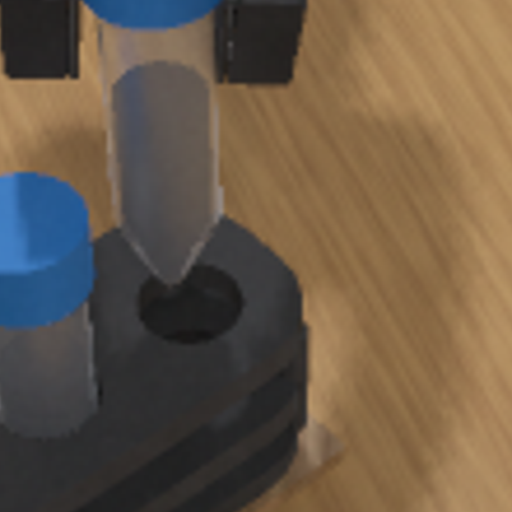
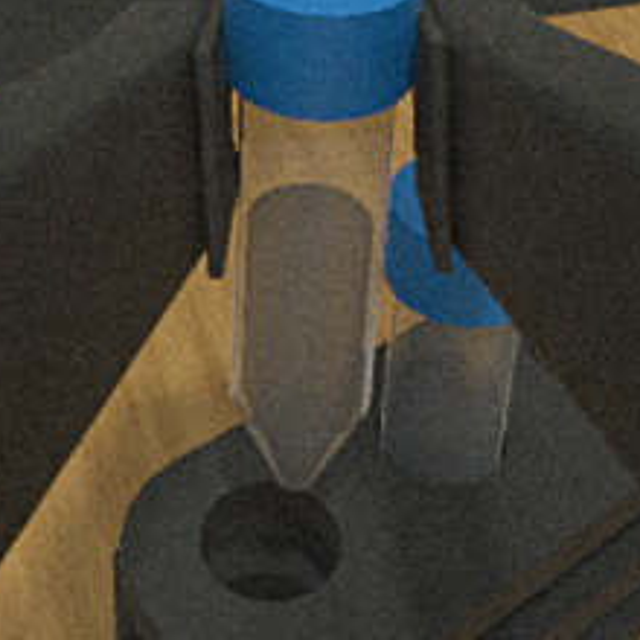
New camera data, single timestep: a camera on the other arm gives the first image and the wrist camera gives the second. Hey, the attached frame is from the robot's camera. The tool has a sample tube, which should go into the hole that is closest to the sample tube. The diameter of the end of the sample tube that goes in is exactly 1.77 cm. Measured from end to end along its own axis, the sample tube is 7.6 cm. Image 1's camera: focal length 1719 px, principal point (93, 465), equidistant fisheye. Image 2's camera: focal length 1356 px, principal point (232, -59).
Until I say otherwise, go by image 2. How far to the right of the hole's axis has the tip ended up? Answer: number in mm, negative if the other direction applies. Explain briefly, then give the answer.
Tip at (295, 477), hole at (270, 539)
Gap along the axis ≈ 9.5 mm
Pushed straight in, it lands at (292, 527)
Its miss has a component of 21.4 px to the right
Scale that way ≈ 7.46 px/mm
Offset = 21.4 / 7.46 = 2.9 mm
Answer: 2.9
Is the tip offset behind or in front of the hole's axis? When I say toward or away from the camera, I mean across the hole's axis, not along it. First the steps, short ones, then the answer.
Image 2: tip at (295, 477), hole at (270, 539)
Image 1: tip at (170, 275), hole at (189, 302)
Let g be the gap along the axis, d the offset away from image 2's camera, and s the offset to the right in image 2
s ≈ 2.9 mm
In image 2 it looks 7.6 mm out along the axis: 0.63 g + 0.77 d - 0.01 s = 7.6
In image 1 it looks 4.7 mm out along the axis: 0.66 g - 0.75 d + 0.05 s = 4.7
Solving: g = 9.4 mm, d = 2.2 mm
Answer: behind
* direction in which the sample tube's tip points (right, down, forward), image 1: [0.07, 0.58, 0.81]
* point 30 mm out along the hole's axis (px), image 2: (278, 371)
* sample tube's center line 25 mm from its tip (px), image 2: (303, 333)
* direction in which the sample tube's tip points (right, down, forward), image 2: [-0.02, 0.89, 0.45]
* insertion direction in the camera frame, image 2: [-0.02, 0.89, 0.45]
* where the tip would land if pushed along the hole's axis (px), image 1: (173, 311)
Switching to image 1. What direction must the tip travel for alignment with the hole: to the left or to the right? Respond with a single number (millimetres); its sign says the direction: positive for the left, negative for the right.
-3.0
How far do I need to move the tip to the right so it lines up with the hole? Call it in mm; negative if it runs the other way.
3.0
